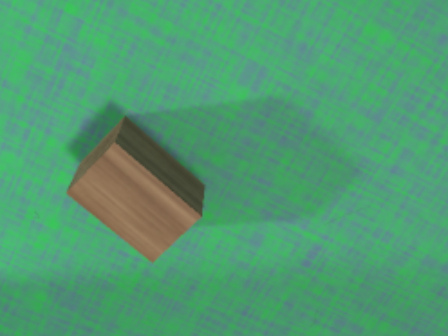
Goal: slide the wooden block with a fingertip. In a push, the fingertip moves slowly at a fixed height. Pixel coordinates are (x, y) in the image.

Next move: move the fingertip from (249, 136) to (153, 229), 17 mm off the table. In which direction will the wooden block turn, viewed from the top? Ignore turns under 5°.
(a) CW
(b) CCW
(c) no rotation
a
